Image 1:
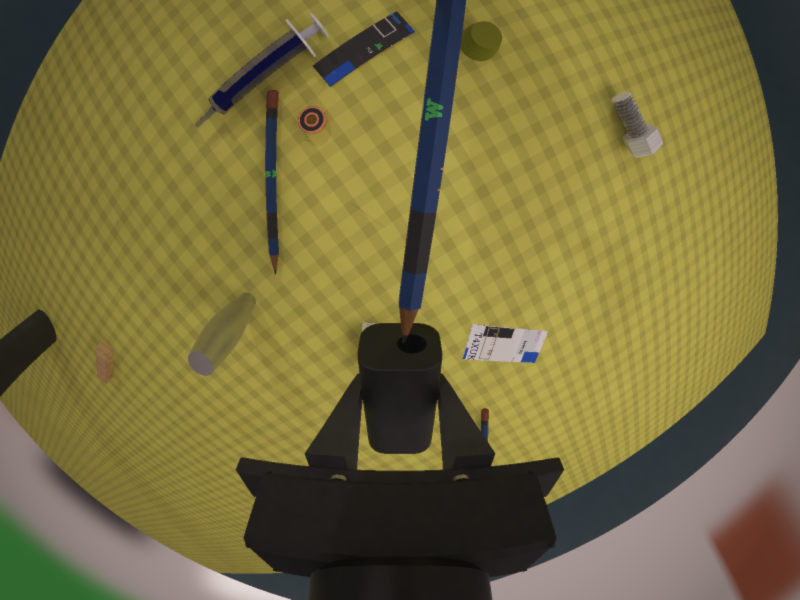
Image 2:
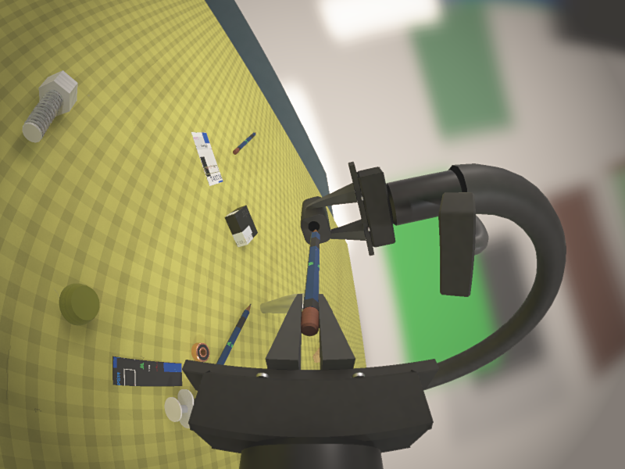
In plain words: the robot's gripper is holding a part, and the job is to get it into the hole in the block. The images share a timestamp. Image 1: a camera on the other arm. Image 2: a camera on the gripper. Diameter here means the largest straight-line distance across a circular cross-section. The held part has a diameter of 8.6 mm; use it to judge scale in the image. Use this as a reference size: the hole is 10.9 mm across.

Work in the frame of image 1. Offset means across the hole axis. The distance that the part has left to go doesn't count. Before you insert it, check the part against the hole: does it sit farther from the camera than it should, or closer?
Closer

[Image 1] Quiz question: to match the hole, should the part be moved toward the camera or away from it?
Away from it

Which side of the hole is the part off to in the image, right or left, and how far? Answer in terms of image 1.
Left, 2.9 mm

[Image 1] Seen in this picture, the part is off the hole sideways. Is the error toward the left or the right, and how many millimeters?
Toward the left, 2.9 mm

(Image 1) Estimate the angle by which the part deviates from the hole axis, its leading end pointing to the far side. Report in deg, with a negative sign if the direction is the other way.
-0.9

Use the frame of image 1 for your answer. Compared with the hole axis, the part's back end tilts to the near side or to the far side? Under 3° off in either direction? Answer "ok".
ok

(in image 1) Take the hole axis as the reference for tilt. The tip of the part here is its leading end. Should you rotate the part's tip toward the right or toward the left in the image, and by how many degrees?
Toward the right, 6.1°

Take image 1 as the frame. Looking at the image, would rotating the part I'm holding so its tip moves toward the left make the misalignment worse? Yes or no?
Yes
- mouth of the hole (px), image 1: (411, 342)
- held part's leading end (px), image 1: (403, 342)
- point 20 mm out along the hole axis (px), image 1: (413, 297)
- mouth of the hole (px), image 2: (313, 226)
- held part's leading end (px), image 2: (315, 229)
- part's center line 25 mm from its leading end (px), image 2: (315, 239)
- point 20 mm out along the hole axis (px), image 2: (314, 235)
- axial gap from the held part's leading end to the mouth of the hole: 0.9 mm
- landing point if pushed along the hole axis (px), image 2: (315, 229)
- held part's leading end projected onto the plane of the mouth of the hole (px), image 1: (403, 344)

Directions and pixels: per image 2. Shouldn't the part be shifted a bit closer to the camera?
Yes
